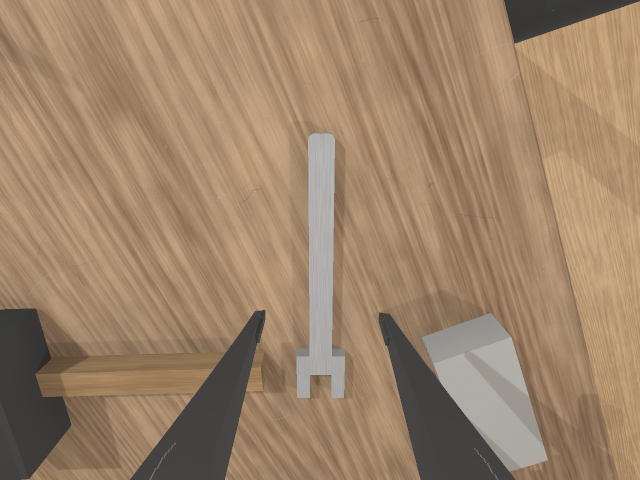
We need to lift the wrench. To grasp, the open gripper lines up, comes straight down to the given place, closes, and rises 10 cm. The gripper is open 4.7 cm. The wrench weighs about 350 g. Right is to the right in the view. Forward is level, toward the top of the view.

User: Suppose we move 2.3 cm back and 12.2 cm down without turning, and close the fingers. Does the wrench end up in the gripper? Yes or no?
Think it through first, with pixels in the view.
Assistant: Open fingertips: [288, 258] and [352, 259]
Their height above the table: 0.8 cm
Way in: clear.
The fingers overlap it by 0.3 cm from their tips.
Width at the pads: 1.7 cm
Once gripped, the pads press on it head-on.
Weight: about 350 g
Center of mass: [320, 290], 2.6 cm horizontally from the middle of where it's gripped
The pads can hold that.
Answer: Yes

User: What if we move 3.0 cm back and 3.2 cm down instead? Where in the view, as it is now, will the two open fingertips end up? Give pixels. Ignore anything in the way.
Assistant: [276, 335] and [366, 336]

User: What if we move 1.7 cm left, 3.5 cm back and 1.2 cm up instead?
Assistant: [225, 403] and [338, 405]

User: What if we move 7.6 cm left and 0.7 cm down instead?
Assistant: [93, 305] and [202, 308]

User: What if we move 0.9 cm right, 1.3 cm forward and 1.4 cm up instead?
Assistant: [283, 303] and [410, 306]

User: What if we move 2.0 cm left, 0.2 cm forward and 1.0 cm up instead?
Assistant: [210, 321] and [331, 323]

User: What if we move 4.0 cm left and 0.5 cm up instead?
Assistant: [164, 320] and [280, 322]

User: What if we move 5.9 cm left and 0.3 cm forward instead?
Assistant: [122, 307] and [236, 310]

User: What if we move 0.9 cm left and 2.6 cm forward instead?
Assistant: [240, 256] and [359, 259]
